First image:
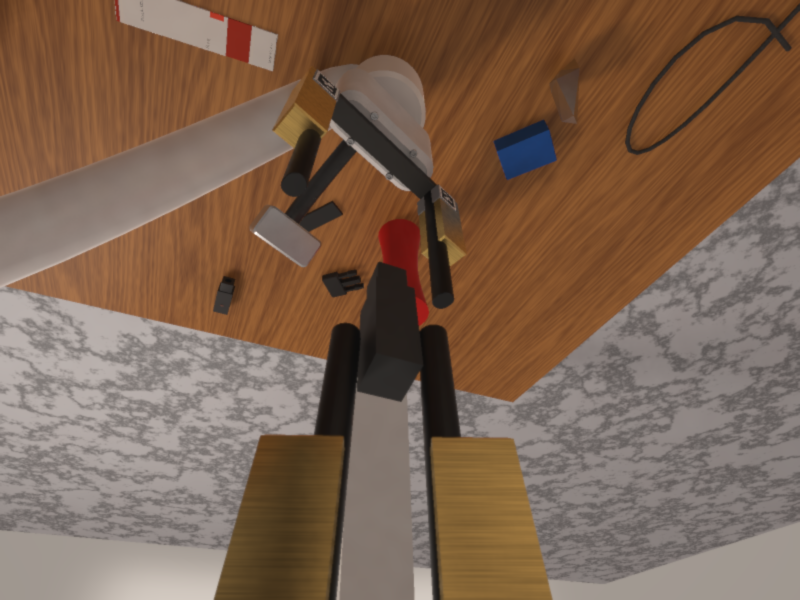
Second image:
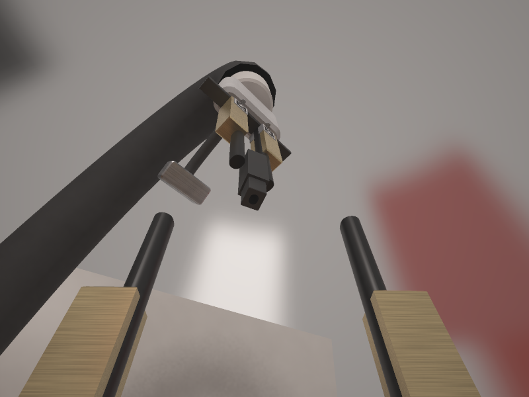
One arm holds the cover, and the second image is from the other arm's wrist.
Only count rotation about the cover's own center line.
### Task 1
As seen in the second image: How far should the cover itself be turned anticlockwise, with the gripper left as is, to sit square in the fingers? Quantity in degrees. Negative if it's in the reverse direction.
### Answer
-20
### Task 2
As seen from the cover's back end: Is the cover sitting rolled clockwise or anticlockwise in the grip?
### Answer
Clockwise
